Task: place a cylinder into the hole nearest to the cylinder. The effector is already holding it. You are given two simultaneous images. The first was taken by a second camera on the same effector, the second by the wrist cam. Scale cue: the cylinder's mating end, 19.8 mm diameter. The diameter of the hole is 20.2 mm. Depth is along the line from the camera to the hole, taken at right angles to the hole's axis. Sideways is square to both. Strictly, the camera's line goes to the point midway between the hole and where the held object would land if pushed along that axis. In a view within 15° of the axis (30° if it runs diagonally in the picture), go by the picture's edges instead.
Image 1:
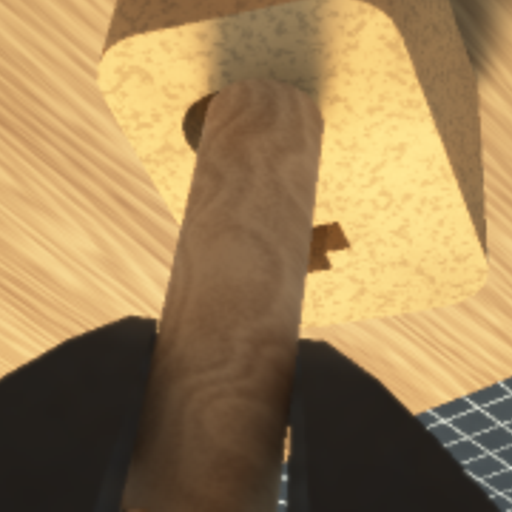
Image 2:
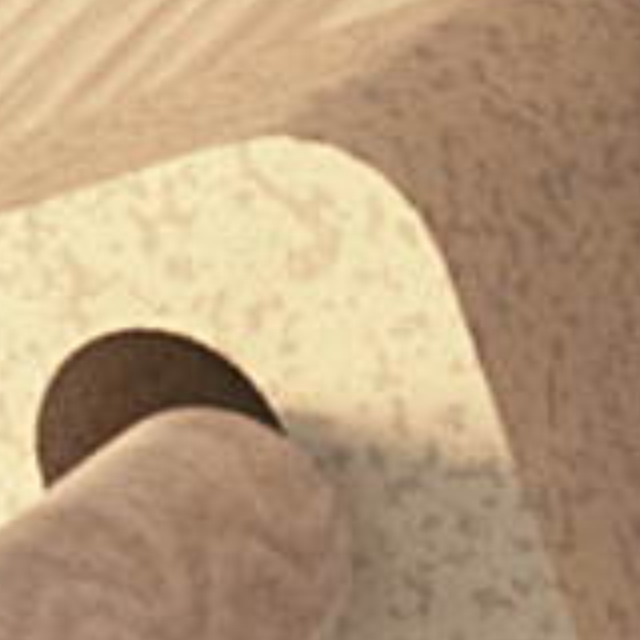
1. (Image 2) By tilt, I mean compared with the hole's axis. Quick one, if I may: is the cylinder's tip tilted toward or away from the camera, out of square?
Away

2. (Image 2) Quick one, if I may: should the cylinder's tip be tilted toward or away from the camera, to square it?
Toward

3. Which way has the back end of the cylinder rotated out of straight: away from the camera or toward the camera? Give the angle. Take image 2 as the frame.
Toward the camera, 2°

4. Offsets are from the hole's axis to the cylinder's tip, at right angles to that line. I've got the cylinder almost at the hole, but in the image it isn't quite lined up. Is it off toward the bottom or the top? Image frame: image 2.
bottom

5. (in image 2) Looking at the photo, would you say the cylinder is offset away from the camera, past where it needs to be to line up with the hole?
No

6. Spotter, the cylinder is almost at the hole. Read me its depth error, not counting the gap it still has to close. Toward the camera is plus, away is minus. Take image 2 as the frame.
+0.7 mm

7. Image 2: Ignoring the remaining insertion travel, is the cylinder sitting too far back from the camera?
No.
